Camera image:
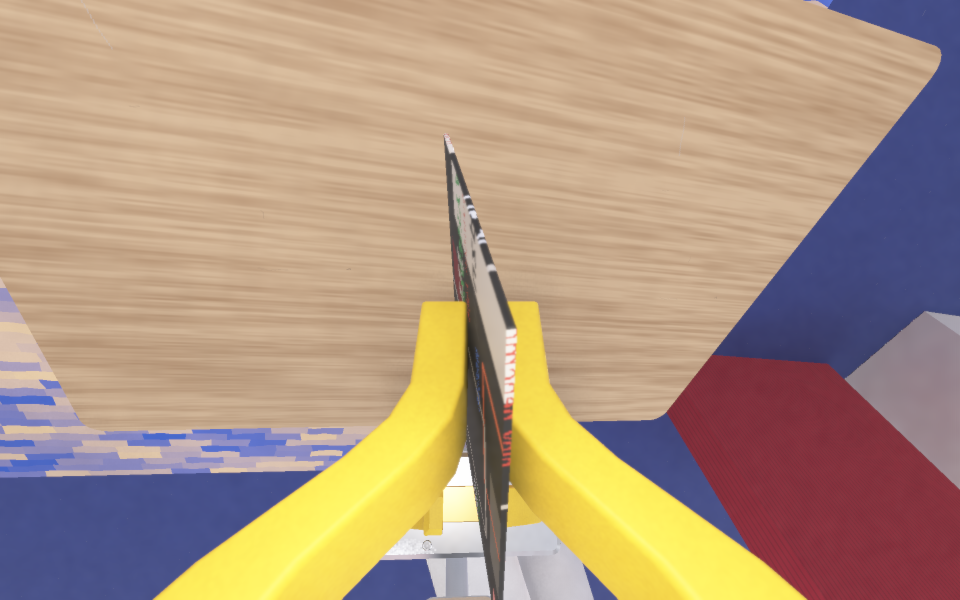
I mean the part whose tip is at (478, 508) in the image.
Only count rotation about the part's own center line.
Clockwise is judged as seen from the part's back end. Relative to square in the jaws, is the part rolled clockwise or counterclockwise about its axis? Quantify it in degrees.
Counterclockwise, 10°
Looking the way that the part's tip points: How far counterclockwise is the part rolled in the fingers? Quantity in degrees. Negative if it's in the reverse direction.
10
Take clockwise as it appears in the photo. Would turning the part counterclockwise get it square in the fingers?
No
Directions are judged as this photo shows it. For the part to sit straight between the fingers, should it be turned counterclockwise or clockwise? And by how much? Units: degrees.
Clockwise, 10°
